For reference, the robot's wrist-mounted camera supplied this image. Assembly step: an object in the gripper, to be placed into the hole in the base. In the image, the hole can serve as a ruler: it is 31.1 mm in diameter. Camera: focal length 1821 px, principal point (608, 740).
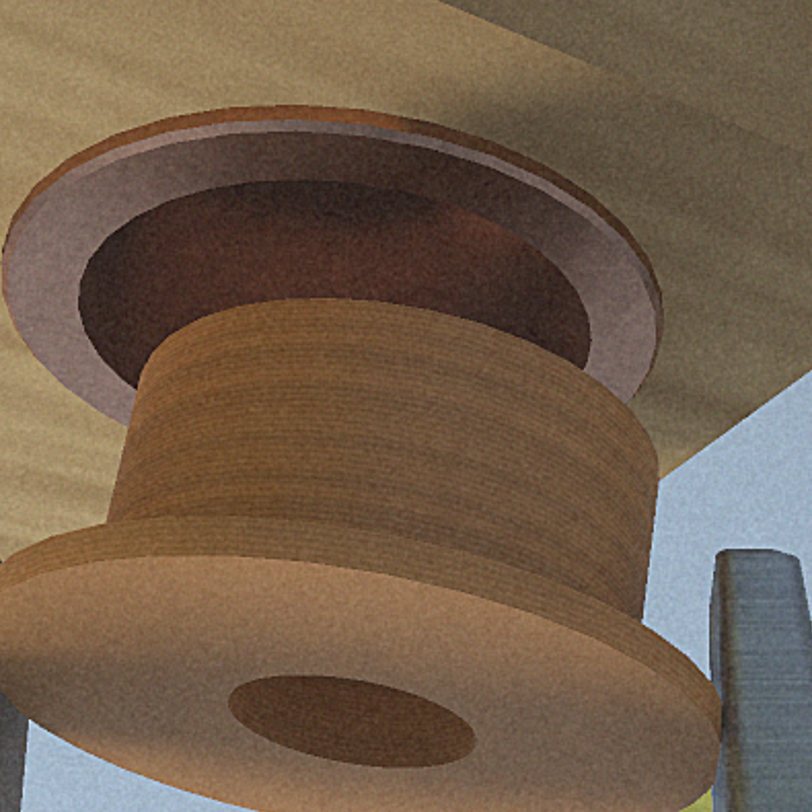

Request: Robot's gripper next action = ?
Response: Tilt the object's rear end 6.7° to the right, pivoting on its leading end. Shift the object 4.0 mm to the left and 2.0 mm away from the viewer. Then guide it straight in.
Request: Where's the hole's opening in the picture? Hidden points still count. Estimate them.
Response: (339, 336)
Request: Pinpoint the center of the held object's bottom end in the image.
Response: (401, 449)
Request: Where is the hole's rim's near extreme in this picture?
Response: (342, 181)
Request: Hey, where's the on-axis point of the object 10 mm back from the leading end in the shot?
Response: (374, 602)
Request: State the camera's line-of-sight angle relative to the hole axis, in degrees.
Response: 58.4
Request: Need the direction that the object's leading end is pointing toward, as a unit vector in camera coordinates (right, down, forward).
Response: [0.12, -0.93, 0.35]
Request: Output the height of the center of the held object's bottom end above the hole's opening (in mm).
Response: 8.6
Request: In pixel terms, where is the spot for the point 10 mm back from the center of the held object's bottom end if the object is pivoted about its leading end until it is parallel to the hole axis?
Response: (394, 604)
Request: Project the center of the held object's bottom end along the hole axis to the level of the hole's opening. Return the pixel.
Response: (406, 323)
